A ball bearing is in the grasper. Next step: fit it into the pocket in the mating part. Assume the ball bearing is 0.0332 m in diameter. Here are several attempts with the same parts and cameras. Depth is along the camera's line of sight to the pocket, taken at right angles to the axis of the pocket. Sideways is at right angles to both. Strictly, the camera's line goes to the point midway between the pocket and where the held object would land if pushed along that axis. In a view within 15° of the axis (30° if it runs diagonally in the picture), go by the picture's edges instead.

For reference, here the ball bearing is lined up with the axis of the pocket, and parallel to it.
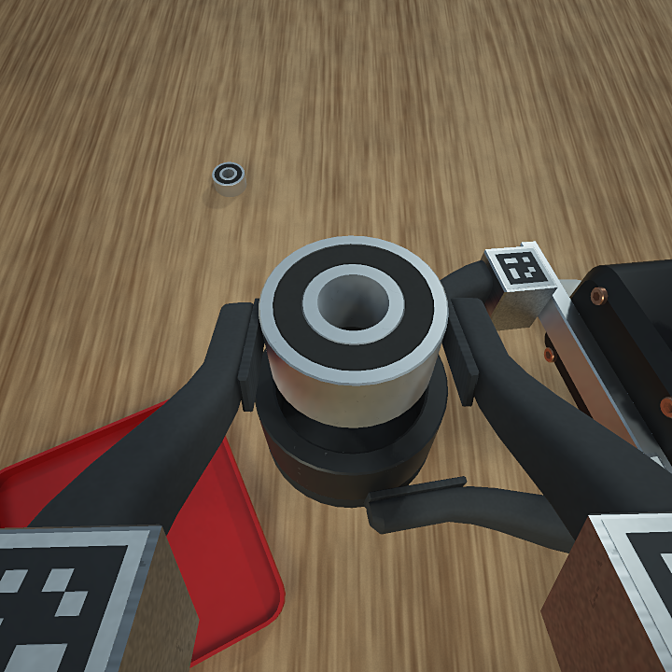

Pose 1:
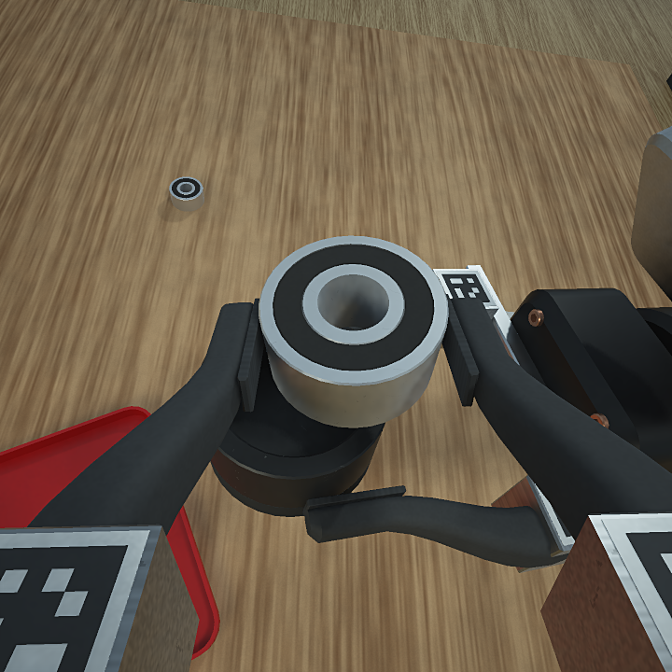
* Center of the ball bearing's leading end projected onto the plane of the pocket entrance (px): (344, 384)

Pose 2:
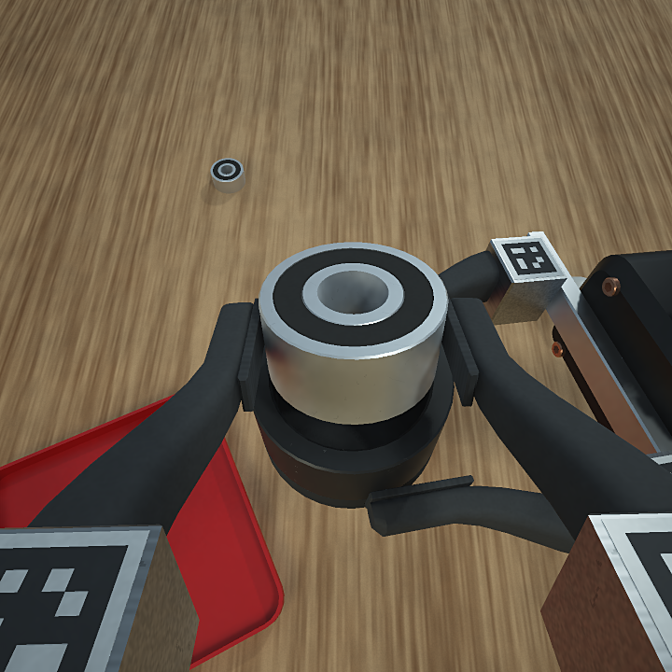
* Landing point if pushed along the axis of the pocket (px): (351, 372)

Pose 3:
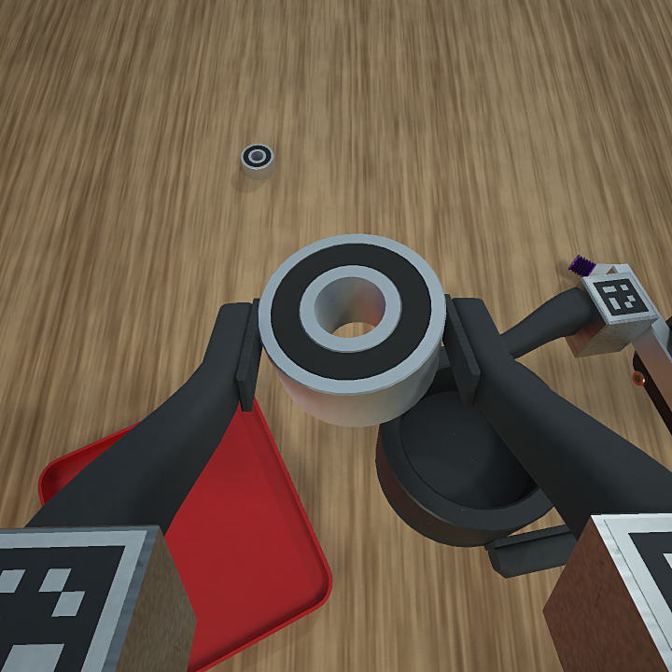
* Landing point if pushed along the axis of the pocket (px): (355, 386)

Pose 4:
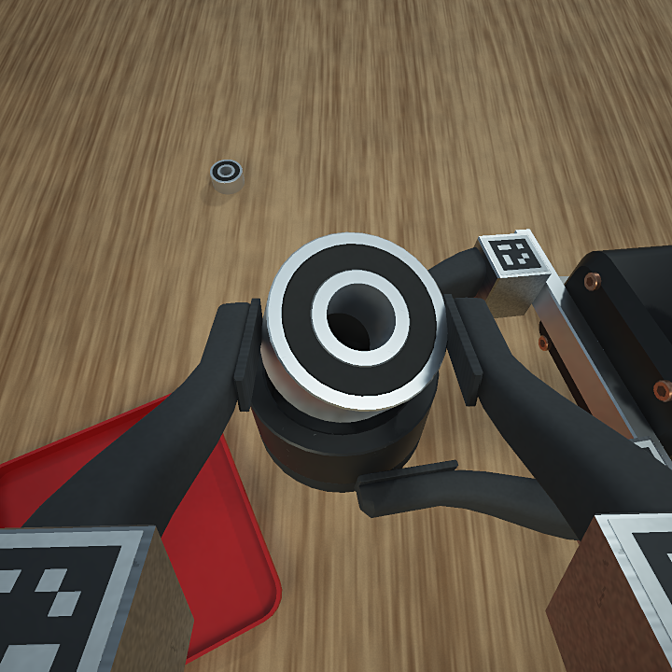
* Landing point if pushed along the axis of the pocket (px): (340, 361)

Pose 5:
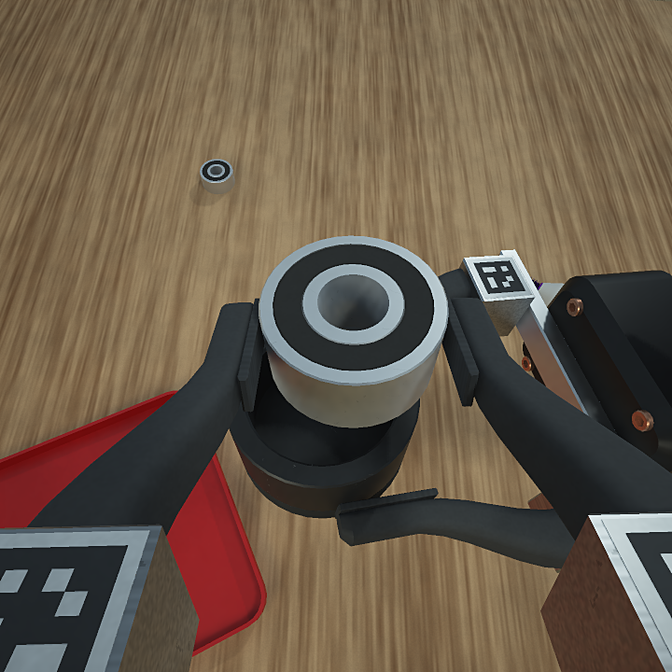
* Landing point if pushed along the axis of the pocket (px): (349, 380)

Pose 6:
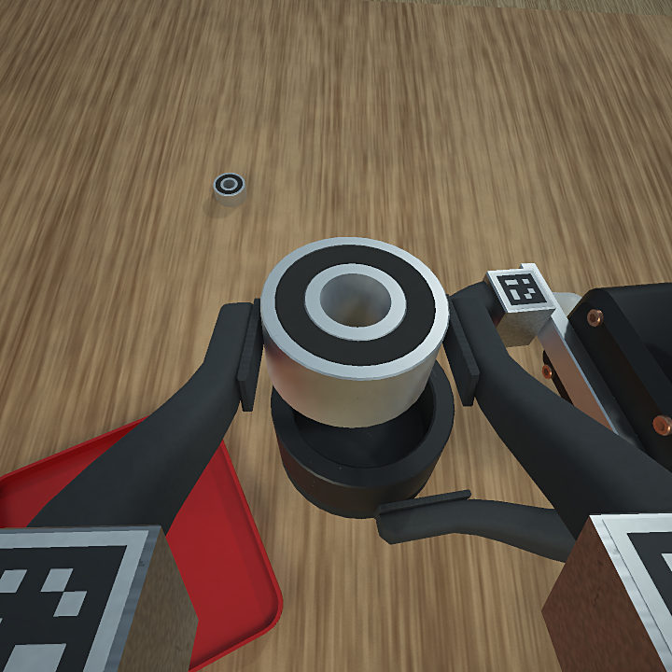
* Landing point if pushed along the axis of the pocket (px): (345, 397)

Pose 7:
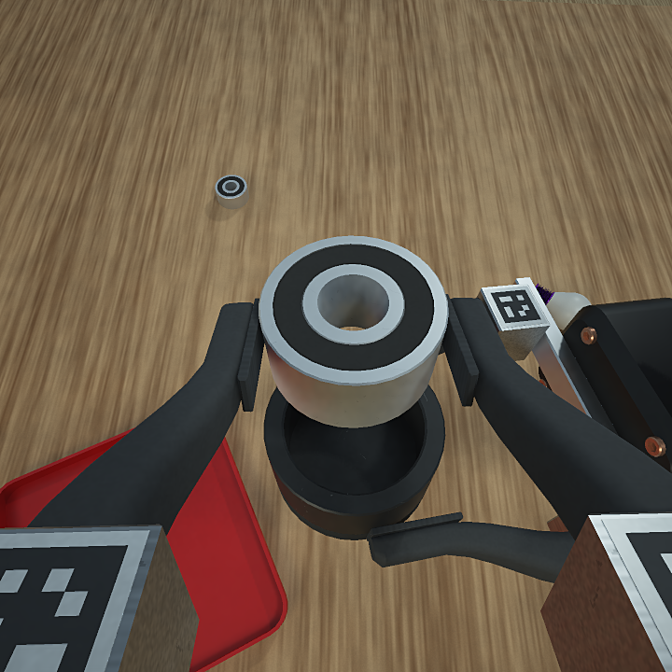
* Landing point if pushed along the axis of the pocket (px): (349, 403)
